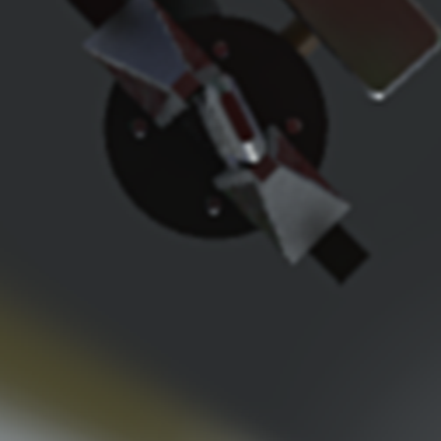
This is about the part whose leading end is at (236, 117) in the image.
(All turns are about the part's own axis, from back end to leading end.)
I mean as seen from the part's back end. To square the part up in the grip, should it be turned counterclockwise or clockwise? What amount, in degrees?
clockwise, 17°
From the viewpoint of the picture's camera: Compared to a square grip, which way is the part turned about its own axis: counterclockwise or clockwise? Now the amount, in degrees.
clockwise, 17°
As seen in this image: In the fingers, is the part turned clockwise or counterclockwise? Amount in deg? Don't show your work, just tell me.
clockwise, 17°
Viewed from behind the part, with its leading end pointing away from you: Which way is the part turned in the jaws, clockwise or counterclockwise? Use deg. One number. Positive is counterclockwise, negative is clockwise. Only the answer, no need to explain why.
17
